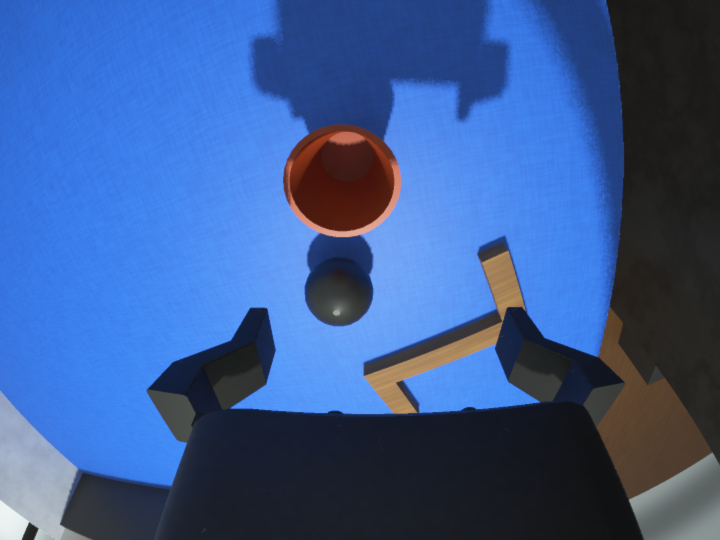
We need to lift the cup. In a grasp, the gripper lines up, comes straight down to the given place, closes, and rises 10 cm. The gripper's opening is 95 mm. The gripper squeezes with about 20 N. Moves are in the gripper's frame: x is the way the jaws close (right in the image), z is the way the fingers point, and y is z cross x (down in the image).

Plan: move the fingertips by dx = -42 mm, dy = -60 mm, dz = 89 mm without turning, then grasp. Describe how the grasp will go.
A finger hits the cup on the way in.

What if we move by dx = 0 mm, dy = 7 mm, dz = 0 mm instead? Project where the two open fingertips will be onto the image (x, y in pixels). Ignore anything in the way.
(274, 343) and (496, 342)

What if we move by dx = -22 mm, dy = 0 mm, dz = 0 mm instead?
(222, 328) and (451, 331)

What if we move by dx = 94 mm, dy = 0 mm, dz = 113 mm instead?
(445, 223) and (561, 228)

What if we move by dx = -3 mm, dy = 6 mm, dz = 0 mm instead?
(266, 340) and (490, 339)

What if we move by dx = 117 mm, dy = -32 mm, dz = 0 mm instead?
(565, 263) and (698, 265)

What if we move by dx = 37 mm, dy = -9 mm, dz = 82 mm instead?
(363, 228) and (514, 231)

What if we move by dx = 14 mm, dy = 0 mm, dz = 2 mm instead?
(306, 328) and (527, 324)

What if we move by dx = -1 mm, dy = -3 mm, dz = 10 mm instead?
(272, 310) and (492, 310)
